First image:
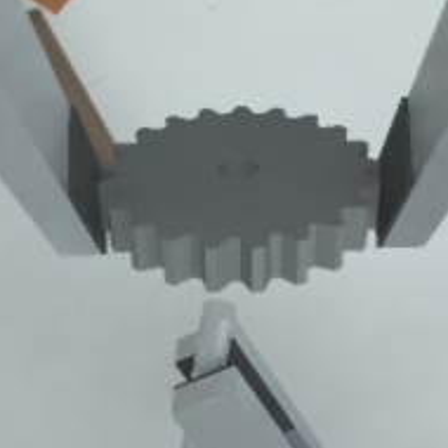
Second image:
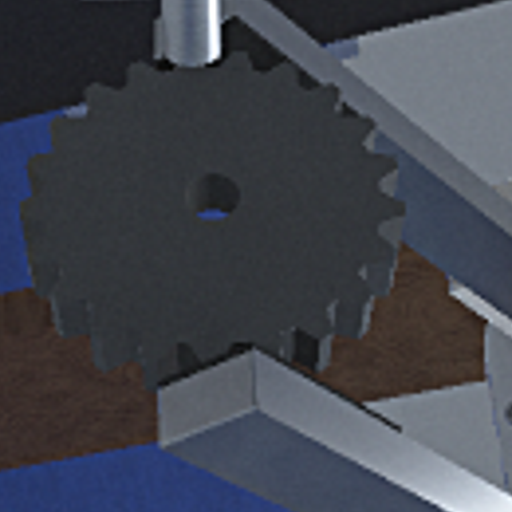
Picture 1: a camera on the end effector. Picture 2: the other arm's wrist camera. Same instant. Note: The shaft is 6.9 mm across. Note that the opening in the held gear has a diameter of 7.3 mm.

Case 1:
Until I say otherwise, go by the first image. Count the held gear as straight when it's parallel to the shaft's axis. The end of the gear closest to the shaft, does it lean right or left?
It leans right.
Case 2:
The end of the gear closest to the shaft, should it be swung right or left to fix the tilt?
It should be swung left.
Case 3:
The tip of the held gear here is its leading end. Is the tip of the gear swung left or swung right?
It's swung right.
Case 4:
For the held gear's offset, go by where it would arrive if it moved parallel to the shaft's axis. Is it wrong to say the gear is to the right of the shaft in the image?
No
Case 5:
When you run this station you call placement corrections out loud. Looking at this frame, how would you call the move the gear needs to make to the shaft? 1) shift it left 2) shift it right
1
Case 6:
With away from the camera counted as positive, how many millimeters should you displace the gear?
2 mm
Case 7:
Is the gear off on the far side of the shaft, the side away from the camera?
No
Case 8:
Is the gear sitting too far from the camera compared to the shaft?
No
